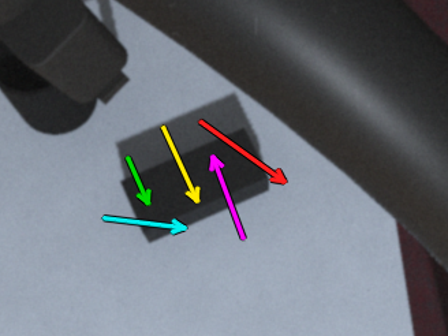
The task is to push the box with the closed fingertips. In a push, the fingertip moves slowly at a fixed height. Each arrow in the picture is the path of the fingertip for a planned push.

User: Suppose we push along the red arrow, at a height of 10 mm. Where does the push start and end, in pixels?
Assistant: From (200, 121) to (283, 181)

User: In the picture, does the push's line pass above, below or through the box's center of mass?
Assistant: Above it

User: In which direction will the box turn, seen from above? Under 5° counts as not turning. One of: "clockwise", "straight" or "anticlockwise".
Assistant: clockwise
